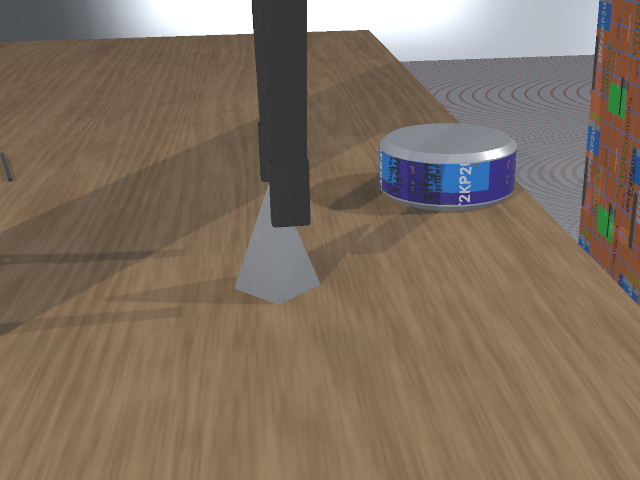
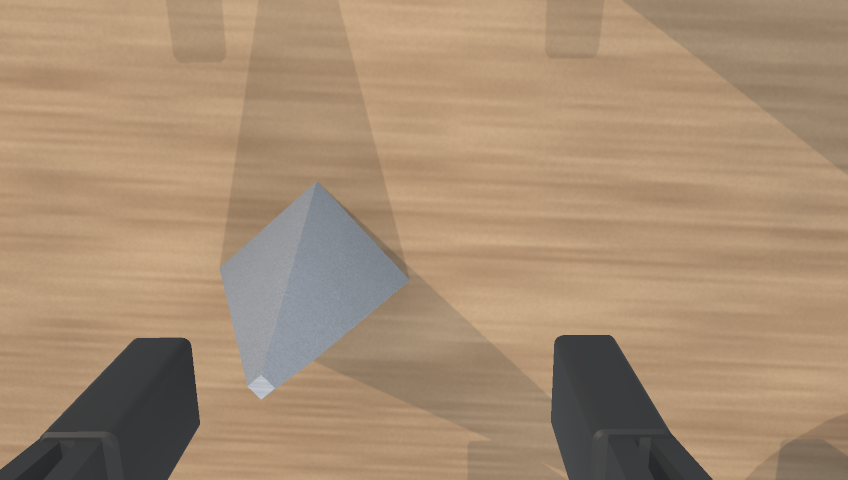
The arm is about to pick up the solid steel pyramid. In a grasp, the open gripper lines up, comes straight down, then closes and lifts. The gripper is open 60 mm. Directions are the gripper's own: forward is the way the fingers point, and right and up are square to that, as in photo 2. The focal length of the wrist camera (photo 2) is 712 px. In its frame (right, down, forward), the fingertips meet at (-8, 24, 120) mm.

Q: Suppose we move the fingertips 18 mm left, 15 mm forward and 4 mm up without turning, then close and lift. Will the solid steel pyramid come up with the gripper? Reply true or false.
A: true
